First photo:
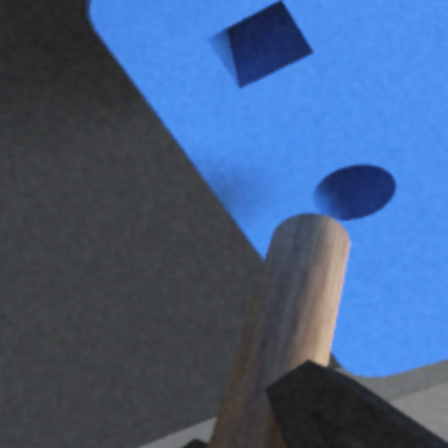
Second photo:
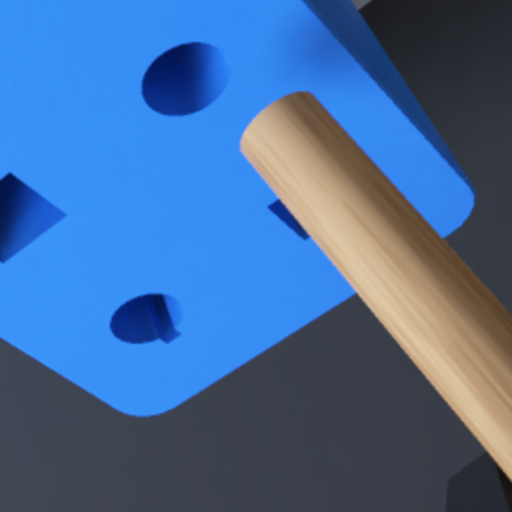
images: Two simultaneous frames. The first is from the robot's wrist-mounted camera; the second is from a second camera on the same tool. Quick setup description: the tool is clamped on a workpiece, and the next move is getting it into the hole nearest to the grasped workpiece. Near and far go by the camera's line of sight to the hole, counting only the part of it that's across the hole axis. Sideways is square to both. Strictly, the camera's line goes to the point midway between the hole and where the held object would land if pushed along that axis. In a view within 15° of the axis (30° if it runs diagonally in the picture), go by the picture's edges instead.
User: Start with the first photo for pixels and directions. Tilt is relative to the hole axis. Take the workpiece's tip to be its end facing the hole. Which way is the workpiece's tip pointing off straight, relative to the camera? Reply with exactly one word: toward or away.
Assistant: away
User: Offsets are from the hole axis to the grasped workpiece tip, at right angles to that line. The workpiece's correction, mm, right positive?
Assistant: 5.0 mm
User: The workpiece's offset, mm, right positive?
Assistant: -5.0 mm
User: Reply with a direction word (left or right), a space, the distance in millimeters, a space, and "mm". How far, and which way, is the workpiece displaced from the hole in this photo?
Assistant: left 5.0 mm
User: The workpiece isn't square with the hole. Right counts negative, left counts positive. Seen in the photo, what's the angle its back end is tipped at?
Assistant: 11°
